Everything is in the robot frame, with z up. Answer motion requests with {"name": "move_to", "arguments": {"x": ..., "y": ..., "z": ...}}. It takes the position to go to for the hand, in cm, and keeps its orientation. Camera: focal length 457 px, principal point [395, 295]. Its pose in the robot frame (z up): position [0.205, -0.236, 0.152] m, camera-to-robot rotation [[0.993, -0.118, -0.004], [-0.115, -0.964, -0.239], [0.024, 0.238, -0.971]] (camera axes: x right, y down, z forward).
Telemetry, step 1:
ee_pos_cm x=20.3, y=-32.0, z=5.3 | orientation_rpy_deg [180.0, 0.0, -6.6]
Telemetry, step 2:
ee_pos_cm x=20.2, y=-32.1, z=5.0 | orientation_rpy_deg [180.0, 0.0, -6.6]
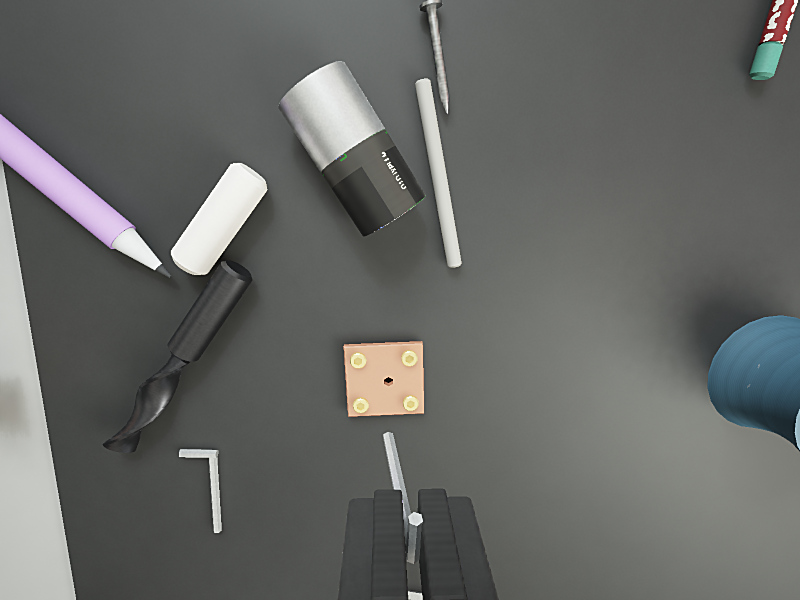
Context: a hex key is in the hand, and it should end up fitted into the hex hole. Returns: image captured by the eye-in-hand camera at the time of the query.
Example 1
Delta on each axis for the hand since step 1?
x=-0.1, y=-0.1, z=-0.3
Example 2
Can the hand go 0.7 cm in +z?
{"name": "move_to", "arguments": {"x": 20.2, "y": -32.1, "z": 5.7}}
